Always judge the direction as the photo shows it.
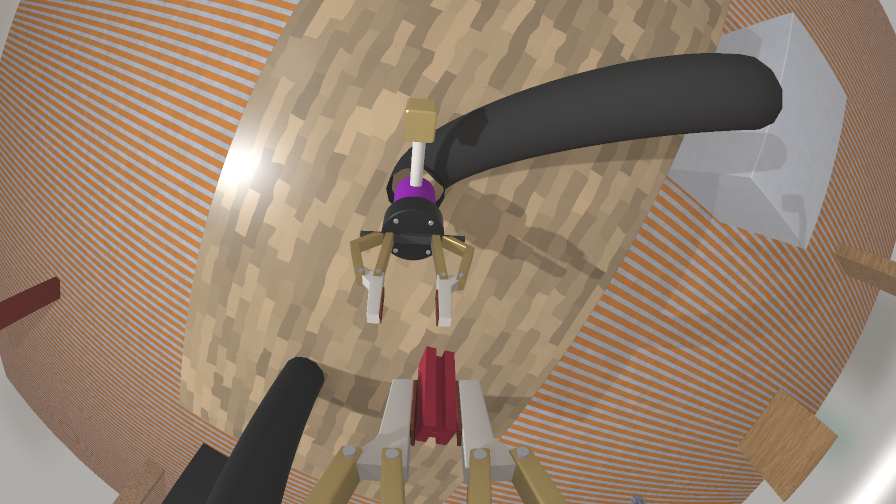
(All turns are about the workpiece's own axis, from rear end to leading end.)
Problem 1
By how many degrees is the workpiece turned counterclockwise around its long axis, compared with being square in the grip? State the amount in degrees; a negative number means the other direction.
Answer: -17

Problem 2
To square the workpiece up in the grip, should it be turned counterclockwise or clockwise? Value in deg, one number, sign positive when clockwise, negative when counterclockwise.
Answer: -17
